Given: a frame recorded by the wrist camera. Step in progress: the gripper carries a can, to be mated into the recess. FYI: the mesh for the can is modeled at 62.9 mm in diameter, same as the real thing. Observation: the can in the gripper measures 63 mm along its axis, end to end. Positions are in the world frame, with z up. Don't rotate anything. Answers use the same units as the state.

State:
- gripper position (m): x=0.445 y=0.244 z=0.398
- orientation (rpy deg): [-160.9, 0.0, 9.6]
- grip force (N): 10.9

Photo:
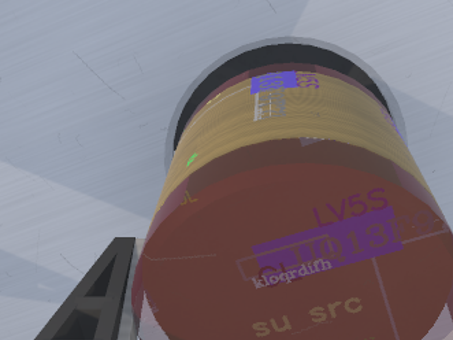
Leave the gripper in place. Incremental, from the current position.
x=0.000 y=0.000 z=0.000
